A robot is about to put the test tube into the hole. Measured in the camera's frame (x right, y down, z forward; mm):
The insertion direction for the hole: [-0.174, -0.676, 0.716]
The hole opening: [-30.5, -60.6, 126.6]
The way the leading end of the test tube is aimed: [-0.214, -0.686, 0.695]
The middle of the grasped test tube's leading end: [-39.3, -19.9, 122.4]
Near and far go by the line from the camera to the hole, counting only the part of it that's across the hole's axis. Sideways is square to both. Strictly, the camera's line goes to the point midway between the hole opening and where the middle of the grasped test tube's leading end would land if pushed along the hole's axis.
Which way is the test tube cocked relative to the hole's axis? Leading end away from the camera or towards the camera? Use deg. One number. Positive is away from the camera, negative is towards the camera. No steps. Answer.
-0.6
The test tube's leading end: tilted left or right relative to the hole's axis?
left
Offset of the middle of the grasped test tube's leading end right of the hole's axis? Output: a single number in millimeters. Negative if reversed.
-7.3
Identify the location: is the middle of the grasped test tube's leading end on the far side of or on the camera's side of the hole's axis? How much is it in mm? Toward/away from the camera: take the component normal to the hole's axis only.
far side, 29.3 mm
